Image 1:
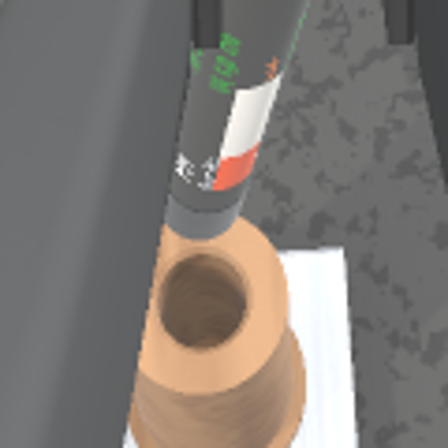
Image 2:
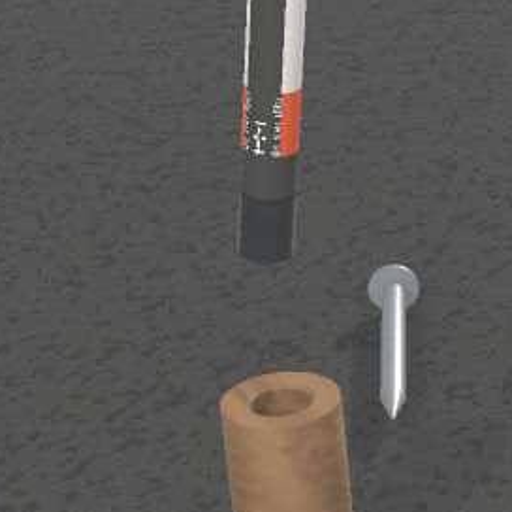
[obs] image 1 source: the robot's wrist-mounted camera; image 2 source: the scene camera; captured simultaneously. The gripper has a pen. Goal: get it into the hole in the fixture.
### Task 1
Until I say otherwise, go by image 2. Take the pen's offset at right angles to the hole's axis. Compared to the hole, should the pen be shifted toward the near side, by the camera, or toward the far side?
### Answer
Toward the near side, 3.2 mm.

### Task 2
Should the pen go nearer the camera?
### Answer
Yes

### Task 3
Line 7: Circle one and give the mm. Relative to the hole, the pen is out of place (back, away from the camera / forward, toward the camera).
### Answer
Back, away from the camera, 3.2 mm

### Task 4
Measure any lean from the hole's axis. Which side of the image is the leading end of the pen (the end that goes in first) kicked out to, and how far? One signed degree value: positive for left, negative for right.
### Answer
8°

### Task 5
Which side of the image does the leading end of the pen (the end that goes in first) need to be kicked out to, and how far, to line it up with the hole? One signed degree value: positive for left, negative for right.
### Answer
-8°

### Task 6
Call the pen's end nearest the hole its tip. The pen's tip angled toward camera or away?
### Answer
away

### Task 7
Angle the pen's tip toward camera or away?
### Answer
toward

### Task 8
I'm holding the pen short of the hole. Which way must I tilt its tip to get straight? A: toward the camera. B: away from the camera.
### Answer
A
